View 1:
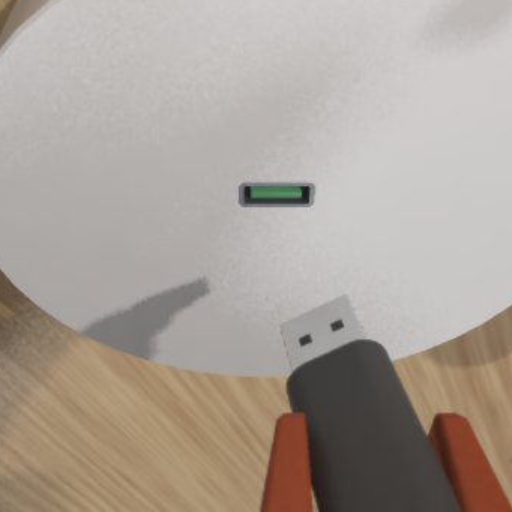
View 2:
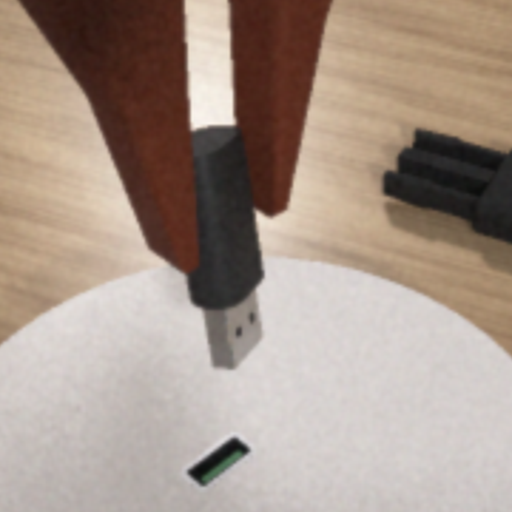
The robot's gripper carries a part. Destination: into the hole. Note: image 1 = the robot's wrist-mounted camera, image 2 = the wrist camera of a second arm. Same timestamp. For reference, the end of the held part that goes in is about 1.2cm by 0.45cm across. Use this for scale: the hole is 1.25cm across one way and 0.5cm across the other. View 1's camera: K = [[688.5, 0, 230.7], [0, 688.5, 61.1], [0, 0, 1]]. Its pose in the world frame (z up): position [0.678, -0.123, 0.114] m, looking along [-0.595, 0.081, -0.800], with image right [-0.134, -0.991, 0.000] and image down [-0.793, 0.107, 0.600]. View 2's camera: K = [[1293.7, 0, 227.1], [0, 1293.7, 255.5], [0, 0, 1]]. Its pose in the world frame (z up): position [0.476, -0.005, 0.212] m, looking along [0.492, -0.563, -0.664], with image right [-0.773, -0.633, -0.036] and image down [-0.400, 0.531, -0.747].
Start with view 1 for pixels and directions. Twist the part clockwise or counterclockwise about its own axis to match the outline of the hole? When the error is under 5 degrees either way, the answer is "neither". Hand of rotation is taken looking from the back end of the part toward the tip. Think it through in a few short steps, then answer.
Across its tip, its midline runs from (283, 333) to (351, 302)
Matched to the hole, that would run from (280, 322) to (353, 314)
So it's rolled about 23° counterclockwise
=> clockwise
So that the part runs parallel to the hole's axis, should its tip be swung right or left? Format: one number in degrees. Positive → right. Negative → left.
9
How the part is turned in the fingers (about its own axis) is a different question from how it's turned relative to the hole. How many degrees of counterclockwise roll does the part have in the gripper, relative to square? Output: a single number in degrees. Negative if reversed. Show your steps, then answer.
Across its tip, its midline runs from (283, 333) to (351, 302)
Square in the fingers, that would run from (280, 321) to (353, 314)
So it's rolled about 24° counterclockwise
=> 24
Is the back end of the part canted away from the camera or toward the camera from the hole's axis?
toward
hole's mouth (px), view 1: (276, 194)
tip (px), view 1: (317, 318)
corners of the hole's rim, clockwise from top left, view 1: (243, 185), (310, 185), (308, 203), (243, 203)
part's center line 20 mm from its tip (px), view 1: (354, 419)
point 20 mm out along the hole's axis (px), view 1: (283, 286)
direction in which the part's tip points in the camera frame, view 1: [-0.13, -0.32, 0.94]
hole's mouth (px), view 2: (219, 461)
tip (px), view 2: (238, 353)
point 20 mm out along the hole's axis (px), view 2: (214, 387)
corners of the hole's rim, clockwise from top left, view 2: (184, 472), (234, 435), (252, 450), (203, 487)
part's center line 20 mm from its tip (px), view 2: (221, 247)
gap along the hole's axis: 25.4 mm
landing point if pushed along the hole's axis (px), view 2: (242, 448)
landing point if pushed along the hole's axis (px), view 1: (303, 197)
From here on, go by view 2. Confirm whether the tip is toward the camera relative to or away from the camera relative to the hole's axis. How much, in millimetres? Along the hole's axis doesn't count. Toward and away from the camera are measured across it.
away, 2.8 mm
